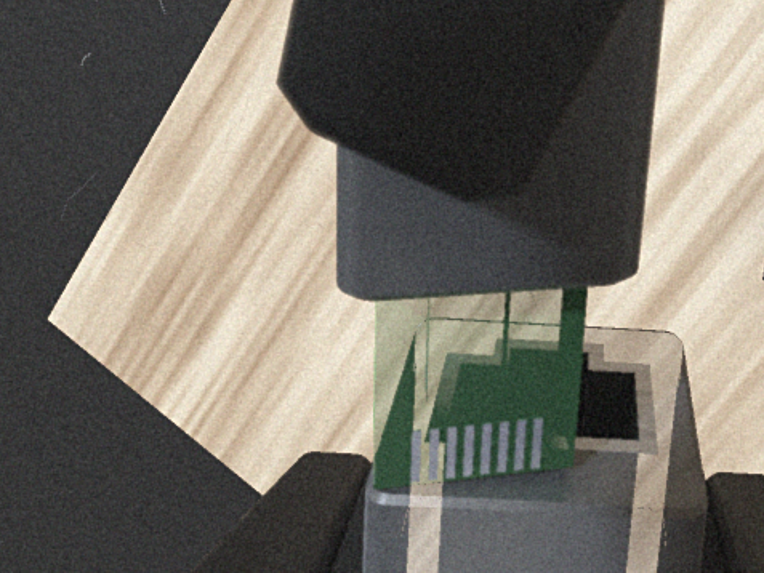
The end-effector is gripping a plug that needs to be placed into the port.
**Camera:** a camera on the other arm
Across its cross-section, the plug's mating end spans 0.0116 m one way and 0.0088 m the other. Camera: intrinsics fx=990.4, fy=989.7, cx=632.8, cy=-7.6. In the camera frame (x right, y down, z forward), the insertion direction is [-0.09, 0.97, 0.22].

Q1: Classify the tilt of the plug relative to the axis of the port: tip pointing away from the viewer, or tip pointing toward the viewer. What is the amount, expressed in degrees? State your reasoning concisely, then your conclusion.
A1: If it were straight, the plug would be seen about 53° from end-on
It's seen about 49° from end-on
Its rear end leans 53 - 49 = 4° toward the viewer, so its tip points away from the viewer
=> Away, 4°

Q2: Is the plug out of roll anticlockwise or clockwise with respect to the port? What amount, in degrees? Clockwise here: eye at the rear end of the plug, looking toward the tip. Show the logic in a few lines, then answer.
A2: Across its tip, its midline runs from x=373, y=451 to x=563, y=431
Matched to the port, that would run from x=375, y=436 to x=564, y=445
So it's rolled about 12° anticlockwise
=> Anticlockwise, 12°

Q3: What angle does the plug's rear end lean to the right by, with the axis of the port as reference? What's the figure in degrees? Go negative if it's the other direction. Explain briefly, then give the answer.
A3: Tip at x=470, y=441
10 mm back along its center line: x=477, y=300
If it were straight, that would be at x=479, y=294
The difference has a component of 1.1 px to the left
At about 17.04 px/mm, that's 1.1 / 17.04 = 0.1 mm
Its rear end leans asin(0.1 / 10) = 1° that way, so its tip points to the right
=> -1

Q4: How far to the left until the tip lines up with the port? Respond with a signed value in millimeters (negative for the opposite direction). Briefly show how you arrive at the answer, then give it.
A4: Tip at x=470, y=441, port at x=545, y=400
Gap along the axis ≈ 0.4 mm
Pushed straight in, it lands at x=470, y=447
Its miss has a component of 72.0 px to the left
Scale that way ≈ 15.61 px/mm
Offset = 72.0 / 15.61 = 4.6 mm
=> -4.6

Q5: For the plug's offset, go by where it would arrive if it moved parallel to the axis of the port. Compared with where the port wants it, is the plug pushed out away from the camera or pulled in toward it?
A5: Pulled in

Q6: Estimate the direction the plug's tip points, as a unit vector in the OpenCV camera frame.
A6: [-0.09, 0.96, 0.28]

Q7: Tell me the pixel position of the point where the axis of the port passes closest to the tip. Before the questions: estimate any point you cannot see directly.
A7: x=546, y=394
